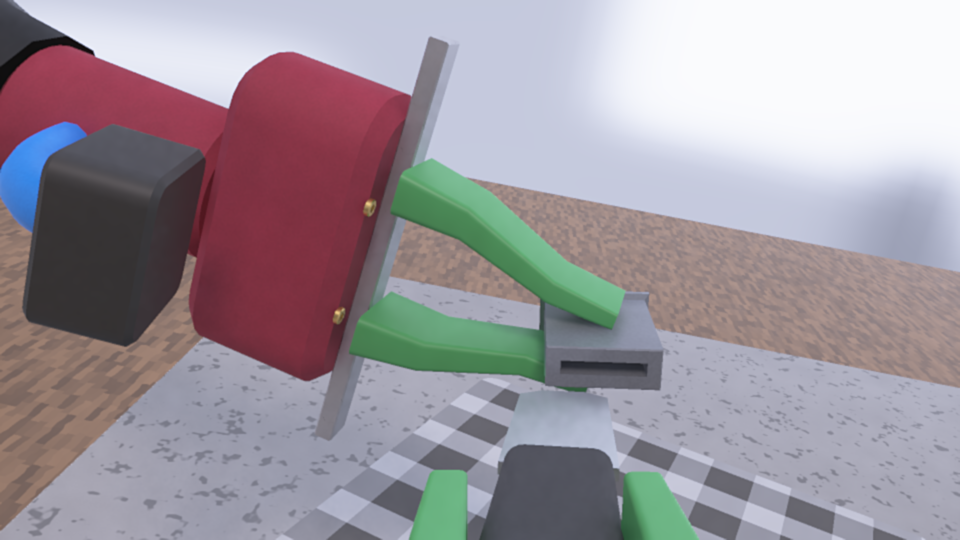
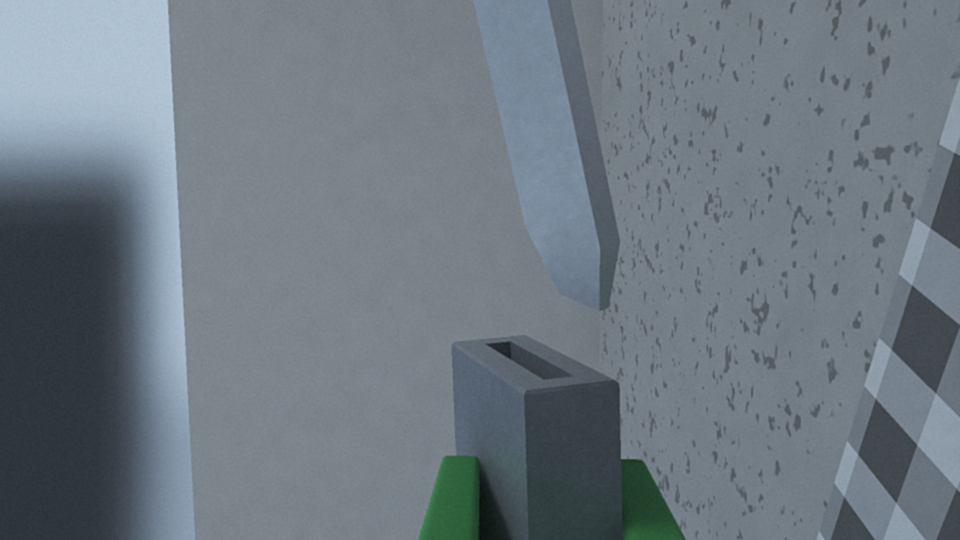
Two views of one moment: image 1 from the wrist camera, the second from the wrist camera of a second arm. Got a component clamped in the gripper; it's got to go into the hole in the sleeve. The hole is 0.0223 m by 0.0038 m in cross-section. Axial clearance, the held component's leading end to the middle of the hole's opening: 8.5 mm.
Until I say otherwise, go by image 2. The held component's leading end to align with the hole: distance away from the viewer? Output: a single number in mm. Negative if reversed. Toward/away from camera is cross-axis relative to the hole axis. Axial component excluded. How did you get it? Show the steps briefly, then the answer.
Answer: Image 2: tip at (582, 300), hole at (525, 358)
Image 1: tip at (563, 393), hole at (603, 368)
Let g be the gap along the axis, d the offset away from image 2's camera, and s the offset to the right in image 2
s ≈ 7.1 mm
In image 2 it looks 6.4 mm out along the axis: 0.98 g + 0.22 d - 0.01 s = 6.4
In image 1 it looks -10.8 mm across the axis (right is positive): 0.82 d - 0.57 s = -10.8
Solving: g = 8.5 mm, d = -8.2 mm
=> 8.2
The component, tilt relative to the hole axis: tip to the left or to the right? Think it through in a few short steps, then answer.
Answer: Tip at (582, 300)
30 mm back along its center line: (524, 35)
If it were straight, that would be at (576, 31)
The difference has a component of 52.2 px to the left
At about 9.28 px/mm, that's 52.2 / 9.28 = 5.6 mm
Its back end leans asin(5.6 / 30) = 11° that way, so its tip points to the right
=> right
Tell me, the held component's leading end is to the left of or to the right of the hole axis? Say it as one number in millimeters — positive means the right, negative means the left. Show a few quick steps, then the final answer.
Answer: Tip at (582, 300), hole at (525, 358)
Gap along the axis ≈ 8.5 mm
Pushed straight in, it lands at (584, 373)
Its miss has a component of 58.7 px to the right
Scale that way ≈ 8.31 px/mm
Offset = 58.7 / 8.31 = 7.1 mm
=> 7.1
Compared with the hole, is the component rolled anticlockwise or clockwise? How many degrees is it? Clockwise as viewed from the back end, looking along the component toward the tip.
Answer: 0°
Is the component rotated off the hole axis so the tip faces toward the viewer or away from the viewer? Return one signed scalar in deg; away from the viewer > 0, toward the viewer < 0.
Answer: 8
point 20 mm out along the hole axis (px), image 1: (610, 402)
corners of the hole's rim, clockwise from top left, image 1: (560, 360), (647, 363), (646, 377), (560, 373)
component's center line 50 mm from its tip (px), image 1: (559, 446)
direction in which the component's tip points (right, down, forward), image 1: [0.11, -0.06, 0.99]
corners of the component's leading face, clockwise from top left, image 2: (559, 293), (568, 290), (608, 308), (599, 311)
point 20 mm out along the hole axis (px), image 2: (520, 199)
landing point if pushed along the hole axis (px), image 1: (563, 379)
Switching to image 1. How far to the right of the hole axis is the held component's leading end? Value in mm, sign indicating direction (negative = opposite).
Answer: -10.7
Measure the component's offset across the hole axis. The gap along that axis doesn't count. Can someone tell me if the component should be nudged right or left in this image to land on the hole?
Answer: It should be nudged right.
